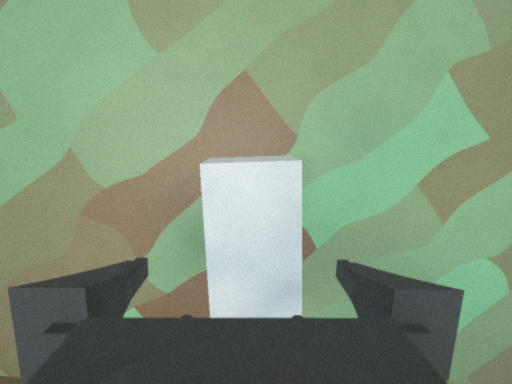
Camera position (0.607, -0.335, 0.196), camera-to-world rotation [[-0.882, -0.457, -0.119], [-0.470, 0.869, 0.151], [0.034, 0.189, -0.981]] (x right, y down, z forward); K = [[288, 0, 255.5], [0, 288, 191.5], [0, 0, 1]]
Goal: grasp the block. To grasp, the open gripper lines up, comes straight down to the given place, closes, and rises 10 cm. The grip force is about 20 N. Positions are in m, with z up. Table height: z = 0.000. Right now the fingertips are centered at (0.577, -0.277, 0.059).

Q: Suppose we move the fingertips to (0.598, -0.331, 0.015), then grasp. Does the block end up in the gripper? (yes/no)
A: no
